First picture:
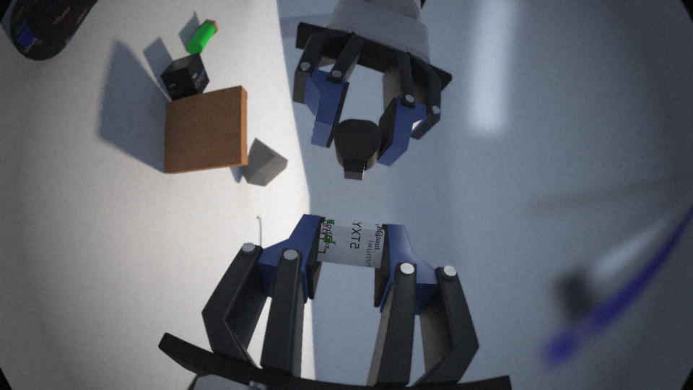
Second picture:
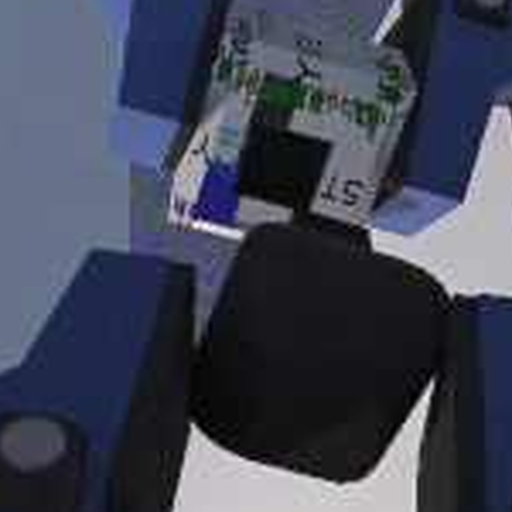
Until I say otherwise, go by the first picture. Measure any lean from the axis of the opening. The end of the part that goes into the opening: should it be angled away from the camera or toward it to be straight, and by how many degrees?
Away from the camera, 10°

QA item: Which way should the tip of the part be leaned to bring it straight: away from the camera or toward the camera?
The tip should be leaned 10° away from the camera.

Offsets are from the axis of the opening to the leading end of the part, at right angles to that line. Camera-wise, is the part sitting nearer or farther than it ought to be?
nearer

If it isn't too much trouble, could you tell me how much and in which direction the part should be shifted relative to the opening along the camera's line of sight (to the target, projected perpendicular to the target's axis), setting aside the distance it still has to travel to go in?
1.1 mm away from the camera

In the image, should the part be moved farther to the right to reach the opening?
Yes
